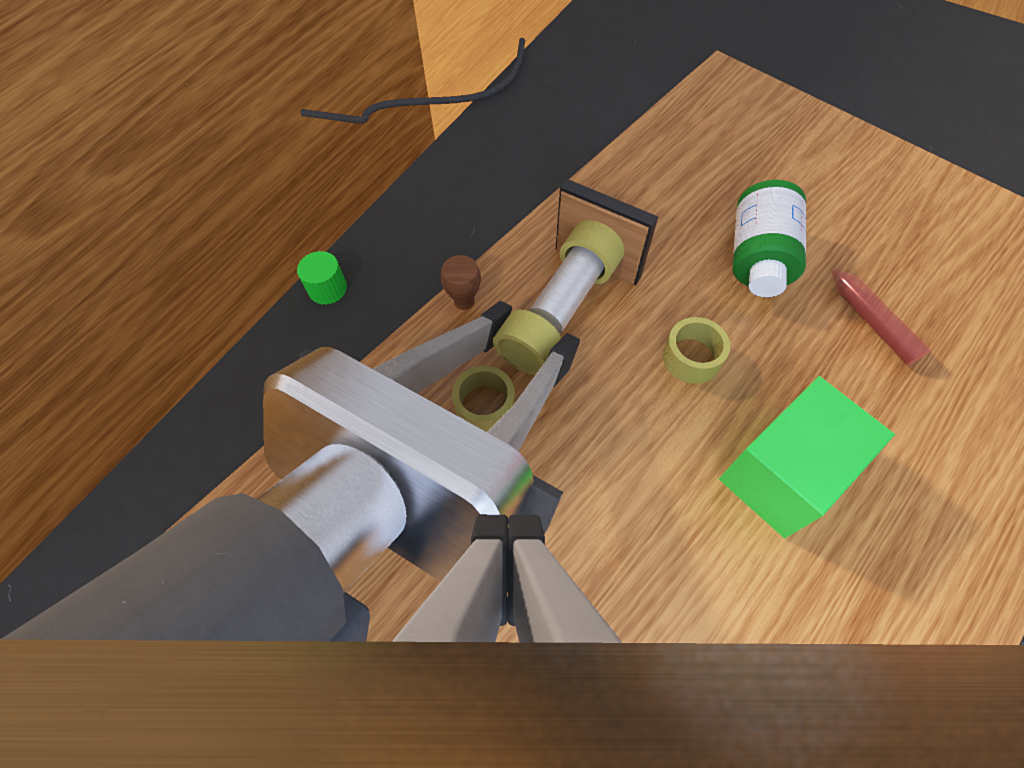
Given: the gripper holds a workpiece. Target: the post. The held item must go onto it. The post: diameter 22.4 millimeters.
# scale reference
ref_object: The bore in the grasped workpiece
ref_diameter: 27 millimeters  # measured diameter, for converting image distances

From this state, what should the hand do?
It's lined up and straight, so push it straight on.
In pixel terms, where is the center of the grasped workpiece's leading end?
(535,330)
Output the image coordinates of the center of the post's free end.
(545,321)
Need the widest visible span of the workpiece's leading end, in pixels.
61
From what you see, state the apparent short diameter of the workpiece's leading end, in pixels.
29
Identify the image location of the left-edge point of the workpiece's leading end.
(510,313)
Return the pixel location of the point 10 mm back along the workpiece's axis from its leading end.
(526,343)
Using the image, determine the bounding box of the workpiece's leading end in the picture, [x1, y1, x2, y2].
[509, 309, 562, 351]
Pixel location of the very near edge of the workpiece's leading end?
(544,318)
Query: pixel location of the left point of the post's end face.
(528,310)
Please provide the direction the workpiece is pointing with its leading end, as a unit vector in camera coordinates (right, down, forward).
[0.51, -0.77, 0.39]
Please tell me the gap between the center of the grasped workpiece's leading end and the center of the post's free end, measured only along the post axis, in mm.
8
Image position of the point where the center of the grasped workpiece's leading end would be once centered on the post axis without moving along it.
(538,332)
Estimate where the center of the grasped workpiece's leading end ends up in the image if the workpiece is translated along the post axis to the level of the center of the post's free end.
(542,320)
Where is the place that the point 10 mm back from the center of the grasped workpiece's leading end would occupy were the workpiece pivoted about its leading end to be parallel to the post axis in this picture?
(526,343)
